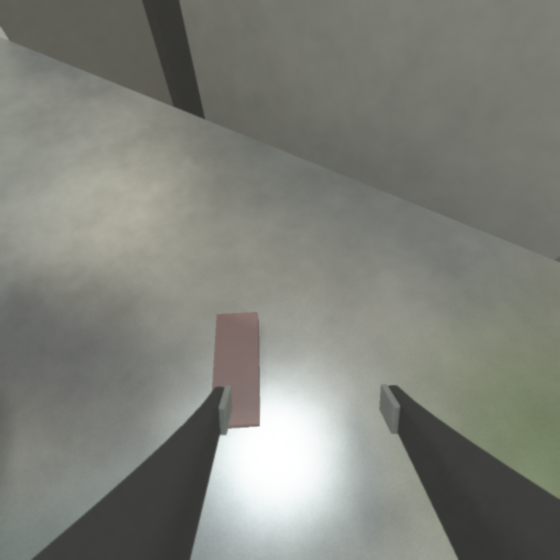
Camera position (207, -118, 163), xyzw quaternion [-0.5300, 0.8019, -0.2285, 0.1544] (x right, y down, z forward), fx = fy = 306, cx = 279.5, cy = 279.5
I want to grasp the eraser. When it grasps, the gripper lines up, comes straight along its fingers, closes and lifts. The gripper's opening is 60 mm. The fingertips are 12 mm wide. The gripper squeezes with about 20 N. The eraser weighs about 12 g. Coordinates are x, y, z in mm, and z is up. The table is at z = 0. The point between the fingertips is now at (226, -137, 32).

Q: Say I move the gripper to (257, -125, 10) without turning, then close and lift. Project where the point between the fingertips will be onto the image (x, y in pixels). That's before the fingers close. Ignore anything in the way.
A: (254, 357)

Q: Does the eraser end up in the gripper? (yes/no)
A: yes

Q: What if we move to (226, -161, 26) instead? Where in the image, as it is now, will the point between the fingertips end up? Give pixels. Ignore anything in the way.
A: (354, 377)
